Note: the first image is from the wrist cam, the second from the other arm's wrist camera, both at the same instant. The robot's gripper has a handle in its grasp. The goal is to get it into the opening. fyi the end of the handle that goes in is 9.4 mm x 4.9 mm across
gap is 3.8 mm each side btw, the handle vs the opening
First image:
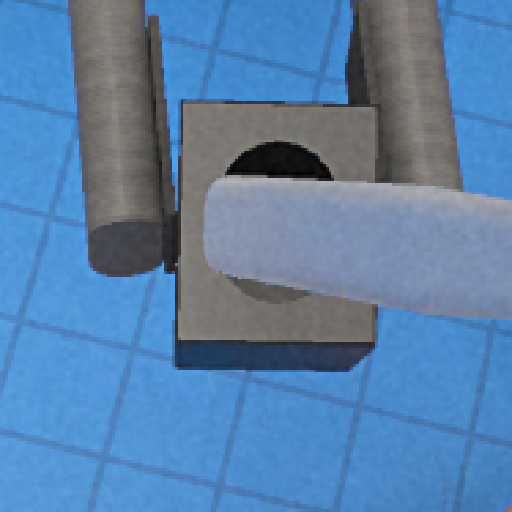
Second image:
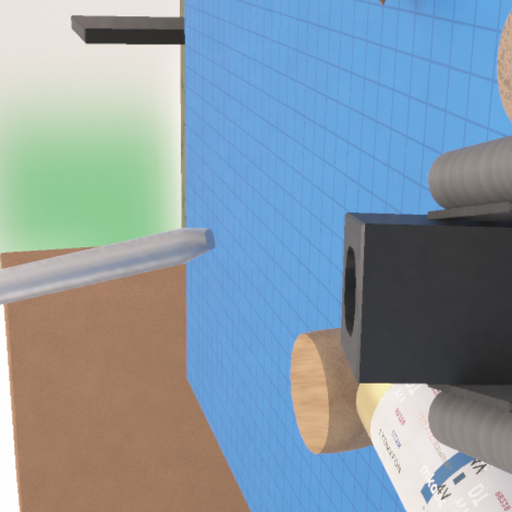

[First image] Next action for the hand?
Tilt the handle's back end 14.8 degrees to the left and 8.8 degrees toward the top of the picture, pivoting on its leading end. Move the handle 6.6 mm to the right and 2.8 mm toward the top of the picture. Then guide it straight in.

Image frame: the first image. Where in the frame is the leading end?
(218,223)

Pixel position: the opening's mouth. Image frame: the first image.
(278,222)

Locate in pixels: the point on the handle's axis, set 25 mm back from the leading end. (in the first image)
(297,233)

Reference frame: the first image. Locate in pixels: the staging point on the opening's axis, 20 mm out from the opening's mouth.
(287,195)

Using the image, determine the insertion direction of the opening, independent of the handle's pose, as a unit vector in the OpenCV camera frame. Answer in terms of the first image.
[-0.07, 0.14, 0.99]

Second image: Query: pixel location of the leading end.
(210,239)

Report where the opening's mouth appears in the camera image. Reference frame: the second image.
(349,290)

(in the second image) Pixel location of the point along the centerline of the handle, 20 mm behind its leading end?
(79,269)

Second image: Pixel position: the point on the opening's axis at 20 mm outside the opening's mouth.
(209,287)

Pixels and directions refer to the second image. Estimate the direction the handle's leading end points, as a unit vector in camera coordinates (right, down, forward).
[0.97, -0.22, -0.09]

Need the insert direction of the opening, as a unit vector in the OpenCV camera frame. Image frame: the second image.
[1.00, 0.03, 0.09]

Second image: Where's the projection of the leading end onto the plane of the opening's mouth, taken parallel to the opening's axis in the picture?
(349,243)

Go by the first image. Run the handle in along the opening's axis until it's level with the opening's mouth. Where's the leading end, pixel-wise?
(214,248)
